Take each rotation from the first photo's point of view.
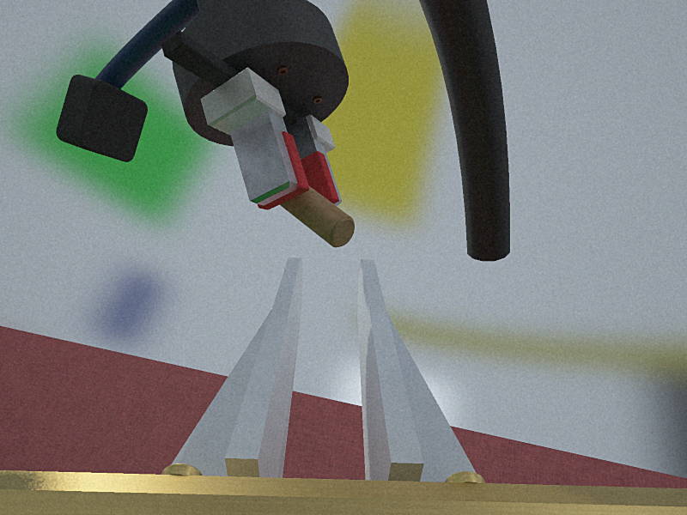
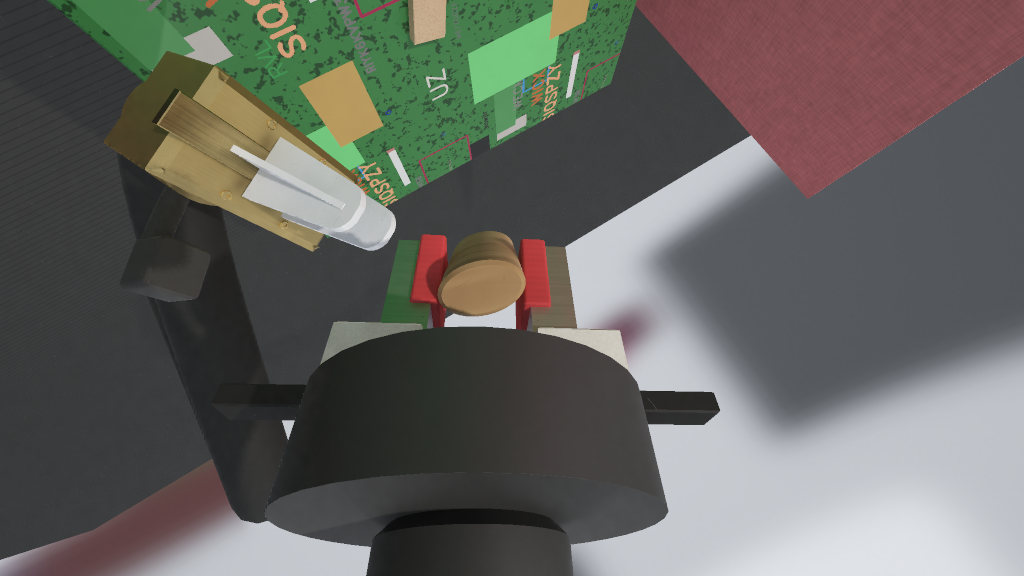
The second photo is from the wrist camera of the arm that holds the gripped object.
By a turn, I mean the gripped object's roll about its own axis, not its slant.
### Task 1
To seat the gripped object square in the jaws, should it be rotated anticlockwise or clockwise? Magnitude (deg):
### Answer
16 degrees anticlockwise
